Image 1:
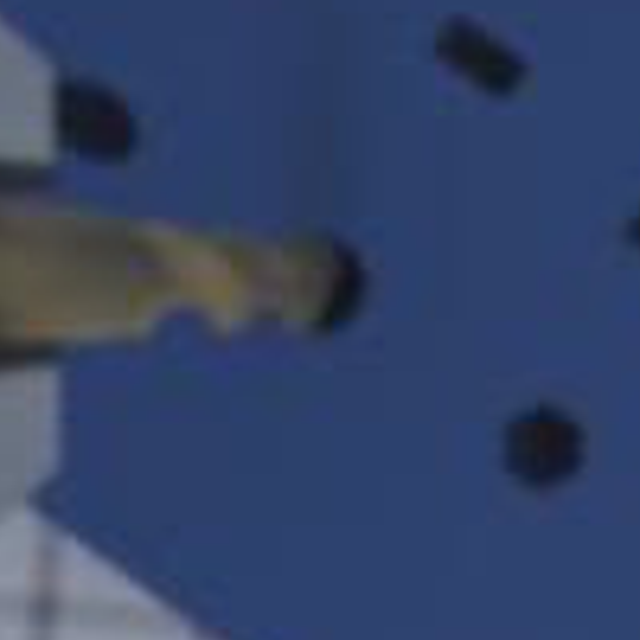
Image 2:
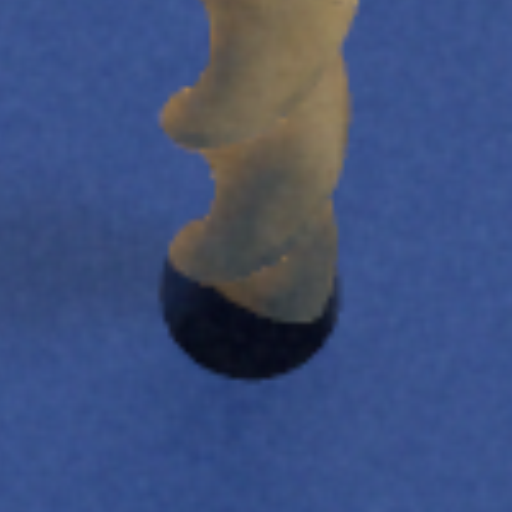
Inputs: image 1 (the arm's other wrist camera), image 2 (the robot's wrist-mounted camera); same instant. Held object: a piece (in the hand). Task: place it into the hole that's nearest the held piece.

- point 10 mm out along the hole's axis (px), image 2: (257, 227)
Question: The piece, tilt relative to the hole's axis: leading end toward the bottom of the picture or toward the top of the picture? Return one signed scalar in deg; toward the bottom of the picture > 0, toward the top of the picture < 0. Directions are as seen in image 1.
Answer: 1.4
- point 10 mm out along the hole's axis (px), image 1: (288, 285)
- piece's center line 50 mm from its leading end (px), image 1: (97, 276)
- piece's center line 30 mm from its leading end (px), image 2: (255, 65)
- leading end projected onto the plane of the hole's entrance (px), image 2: (251, 291)
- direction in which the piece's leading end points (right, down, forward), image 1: [0.04, 0.01, 1.00]
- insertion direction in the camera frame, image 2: [0.00, 0.16, 0.99]
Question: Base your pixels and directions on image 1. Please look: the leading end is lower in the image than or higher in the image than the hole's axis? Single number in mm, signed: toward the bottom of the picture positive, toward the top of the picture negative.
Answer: 0.0
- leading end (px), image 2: (253, 270)
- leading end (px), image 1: (308, 285)
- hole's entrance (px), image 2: (250, 292)
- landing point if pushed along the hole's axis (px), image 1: (317, 284)
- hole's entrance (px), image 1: (316, 284)
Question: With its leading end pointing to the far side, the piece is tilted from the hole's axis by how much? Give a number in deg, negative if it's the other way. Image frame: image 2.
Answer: 2.0
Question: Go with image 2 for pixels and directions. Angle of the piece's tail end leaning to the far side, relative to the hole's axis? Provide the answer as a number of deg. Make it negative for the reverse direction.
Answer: -2.0
